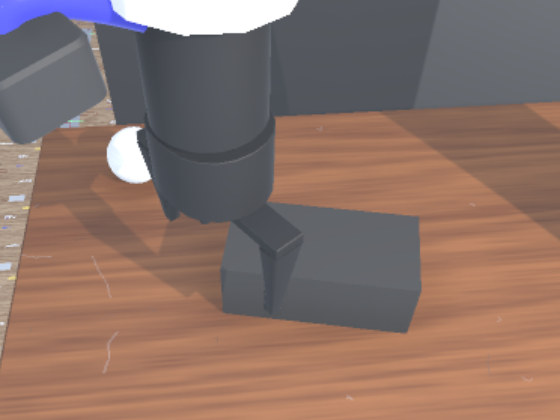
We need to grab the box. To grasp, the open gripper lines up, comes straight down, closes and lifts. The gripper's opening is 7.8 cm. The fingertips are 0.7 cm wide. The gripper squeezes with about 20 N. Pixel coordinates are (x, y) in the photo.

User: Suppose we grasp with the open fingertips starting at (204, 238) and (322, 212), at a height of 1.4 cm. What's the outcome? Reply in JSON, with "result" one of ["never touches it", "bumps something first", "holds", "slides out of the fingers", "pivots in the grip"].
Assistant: {"result": "slides out of the fingers"}
